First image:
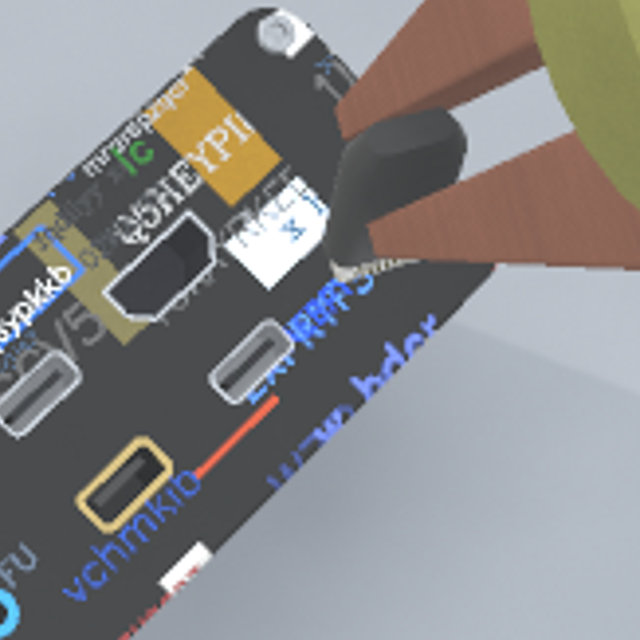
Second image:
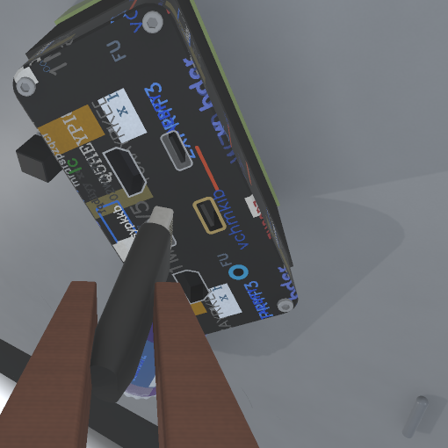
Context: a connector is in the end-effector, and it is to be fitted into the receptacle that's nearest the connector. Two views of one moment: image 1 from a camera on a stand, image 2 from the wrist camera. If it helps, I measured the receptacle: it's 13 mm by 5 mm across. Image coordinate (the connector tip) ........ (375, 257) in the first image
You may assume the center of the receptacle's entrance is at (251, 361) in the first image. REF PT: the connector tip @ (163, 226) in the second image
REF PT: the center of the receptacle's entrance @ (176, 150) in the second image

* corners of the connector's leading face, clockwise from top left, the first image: (327, 255), (412, 230), (423, 258), (338, 284)
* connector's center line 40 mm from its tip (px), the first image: (410, 131)
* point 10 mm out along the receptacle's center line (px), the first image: (271, 344)
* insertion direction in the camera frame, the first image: [-0.38, 0.25, 0.89]
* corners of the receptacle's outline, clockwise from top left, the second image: (160, 136), (175, 130), (192, 164), (178, 170)
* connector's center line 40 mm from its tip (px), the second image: (104, 384)
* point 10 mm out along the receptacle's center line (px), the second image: (175, 165)
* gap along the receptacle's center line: 47.9 mm
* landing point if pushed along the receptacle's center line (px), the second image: (171, 139)
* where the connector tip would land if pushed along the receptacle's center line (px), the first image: (273, 342)

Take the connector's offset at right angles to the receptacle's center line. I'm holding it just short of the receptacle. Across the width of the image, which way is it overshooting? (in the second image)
To the left.

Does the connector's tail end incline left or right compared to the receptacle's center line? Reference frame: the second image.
left

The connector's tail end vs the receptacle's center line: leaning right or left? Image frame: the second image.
left

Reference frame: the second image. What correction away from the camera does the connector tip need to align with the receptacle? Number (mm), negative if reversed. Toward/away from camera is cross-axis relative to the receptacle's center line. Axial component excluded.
4.0

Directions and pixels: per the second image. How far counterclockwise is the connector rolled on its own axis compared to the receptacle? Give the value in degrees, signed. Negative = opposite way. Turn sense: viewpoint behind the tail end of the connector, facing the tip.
-28

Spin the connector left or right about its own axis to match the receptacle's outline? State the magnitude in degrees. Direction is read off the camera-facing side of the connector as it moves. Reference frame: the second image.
left, 28°

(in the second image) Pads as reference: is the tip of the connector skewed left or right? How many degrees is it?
right, 17°

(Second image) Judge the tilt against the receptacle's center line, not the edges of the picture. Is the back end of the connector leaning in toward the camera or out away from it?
away

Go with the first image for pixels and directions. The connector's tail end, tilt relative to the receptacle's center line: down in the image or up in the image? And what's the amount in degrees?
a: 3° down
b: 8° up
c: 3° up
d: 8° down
b

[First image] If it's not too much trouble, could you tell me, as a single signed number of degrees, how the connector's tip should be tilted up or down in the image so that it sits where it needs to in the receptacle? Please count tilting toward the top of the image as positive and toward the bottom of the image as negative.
+8°
